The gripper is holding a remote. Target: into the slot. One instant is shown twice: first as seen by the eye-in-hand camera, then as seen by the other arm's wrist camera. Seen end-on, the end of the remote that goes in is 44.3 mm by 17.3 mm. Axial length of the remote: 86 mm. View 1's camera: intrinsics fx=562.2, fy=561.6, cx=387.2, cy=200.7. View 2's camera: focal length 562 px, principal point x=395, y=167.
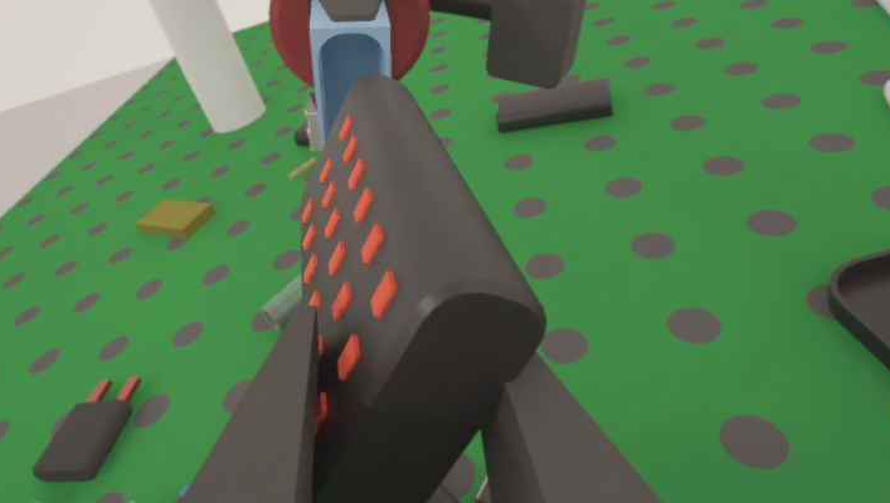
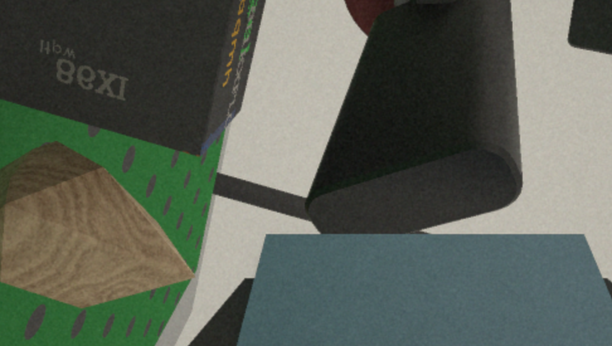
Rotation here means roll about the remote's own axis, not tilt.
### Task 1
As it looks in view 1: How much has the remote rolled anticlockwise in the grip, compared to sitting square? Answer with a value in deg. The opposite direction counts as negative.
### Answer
-24
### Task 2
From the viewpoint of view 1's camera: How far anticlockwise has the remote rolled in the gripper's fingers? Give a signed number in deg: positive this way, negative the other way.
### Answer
-24
